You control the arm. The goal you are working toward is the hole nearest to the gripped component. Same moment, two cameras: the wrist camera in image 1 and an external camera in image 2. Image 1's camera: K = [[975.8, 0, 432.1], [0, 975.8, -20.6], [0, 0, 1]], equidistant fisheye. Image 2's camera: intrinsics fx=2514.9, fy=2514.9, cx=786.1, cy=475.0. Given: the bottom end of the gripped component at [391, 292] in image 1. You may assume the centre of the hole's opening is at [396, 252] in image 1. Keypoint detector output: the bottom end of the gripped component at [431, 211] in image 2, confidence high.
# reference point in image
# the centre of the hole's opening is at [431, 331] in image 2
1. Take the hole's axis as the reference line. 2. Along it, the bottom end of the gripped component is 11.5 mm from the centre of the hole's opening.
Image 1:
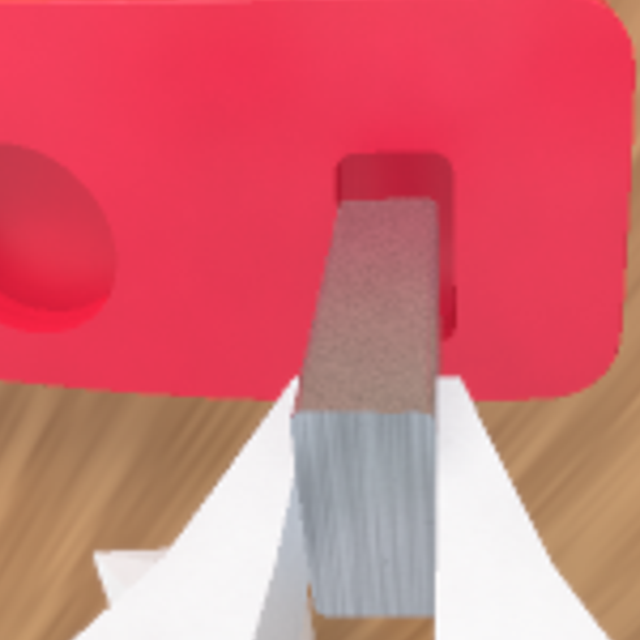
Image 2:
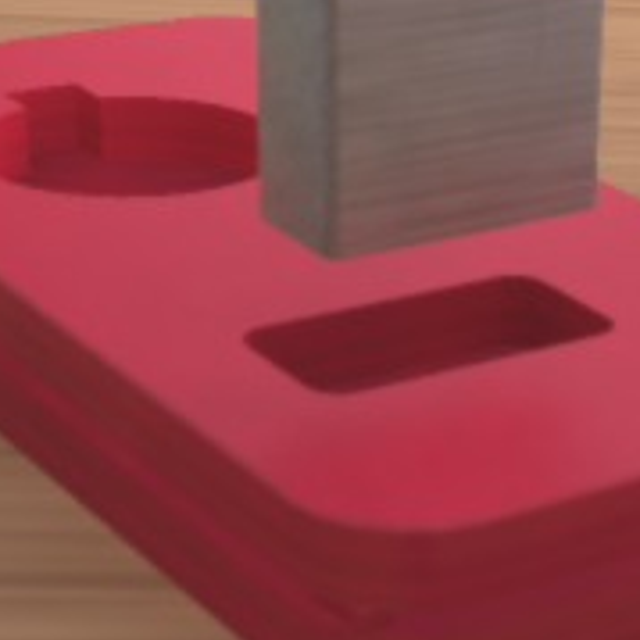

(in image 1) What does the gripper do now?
It's lined up and straight, so slide it straight in.
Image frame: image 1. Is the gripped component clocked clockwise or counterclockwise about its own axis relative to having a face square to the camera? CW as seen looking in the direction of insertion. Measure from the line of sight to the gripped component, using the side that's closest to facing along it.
Counterclockwise
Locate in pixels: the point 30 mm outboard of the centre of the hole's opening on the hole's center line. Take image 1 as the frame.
[386, 366]
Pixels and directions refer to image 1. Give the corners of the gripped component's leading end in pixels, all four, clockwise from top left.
[338, 199], [437, 198], [441, 375], [350, 375]
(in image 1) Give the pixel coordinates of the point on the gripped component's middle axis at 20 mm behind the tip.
[384, 374]
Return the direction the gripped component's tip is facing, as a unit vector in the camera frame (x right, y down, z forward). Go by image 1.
[0.01, -0.20, 0.98]
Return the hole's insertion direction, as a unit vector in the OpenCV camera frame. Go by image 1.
[0.01, -0.20, 0.98]
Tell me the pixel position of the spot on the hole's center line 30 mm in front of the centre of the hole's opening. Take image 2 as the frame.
[435, 10]
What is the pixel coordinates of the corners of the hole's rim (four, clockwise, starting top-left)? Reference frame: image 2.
[228, 333], [525, 270], [628, 328], [325, 400]
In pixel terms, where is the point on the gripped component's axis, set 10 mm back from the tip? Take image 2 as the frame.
[432, 104]
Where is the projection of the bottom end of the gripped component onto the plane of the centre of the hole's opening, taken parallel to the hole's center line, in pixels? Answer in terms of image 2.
[429, 330]
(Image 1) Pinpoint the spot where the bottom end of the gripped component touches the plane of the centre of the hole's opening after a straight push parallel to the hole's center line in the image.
[395, 253]
